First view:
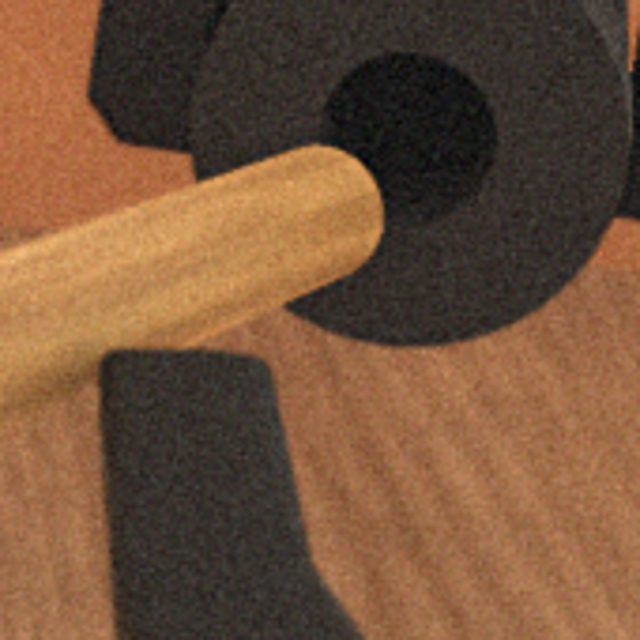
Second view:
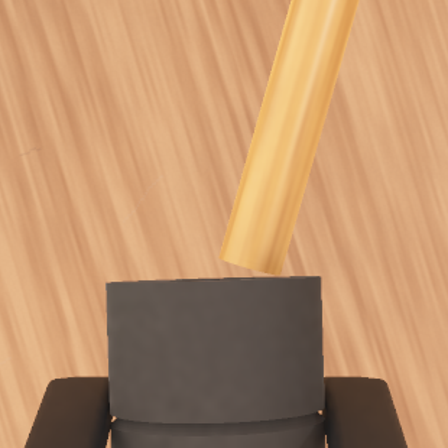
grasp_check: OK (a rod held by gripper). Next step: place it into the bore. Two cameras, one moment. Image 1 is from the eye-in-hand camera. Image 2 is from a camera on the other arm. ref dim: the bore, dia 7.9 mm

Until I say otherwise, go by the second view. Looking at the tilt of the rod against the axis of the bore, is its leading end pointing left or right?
Left

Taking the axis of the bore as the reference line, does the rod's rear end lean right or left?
Right
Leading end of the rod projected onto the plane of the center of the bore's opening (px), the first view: [321, 205]
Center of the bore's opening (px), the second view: [213, 279]
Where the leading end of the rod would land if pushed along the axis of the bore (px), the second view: [249, 277]
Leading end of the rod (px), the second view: [249, 266]

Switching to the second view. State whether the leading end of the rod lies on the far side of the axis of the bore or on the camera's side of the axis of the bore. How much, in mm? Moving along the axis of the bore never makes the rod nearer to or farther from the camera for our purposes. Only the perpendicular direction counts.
Far side, 3.6 mm

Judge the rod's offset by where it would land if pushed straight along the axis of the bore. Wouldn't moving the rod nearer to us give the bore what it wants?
Yes
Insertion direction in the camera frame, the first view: [0.19, -0.26, 0.95]
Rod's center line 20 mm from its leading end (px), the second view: [309, 56]
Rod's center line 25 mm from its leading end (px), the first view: [68, 313]
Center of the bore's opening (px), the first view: [406, 139]
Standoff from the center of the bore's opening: 1.1 mm
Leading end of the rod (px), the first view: [319, 212]
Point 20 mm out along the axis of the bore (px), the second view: [207, 56]

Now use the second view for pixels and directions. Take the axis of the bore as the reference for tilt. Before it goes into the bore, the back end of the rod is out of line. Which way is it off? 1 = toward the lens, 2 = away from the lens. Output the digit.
1

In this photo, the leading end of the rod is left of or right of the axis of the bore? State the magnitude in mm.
Right, 3.3 mm

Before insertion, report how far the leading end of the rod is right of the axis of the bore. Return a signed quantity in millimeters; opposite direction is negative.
3.3
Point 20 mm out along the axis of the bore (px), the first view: [371, 270]
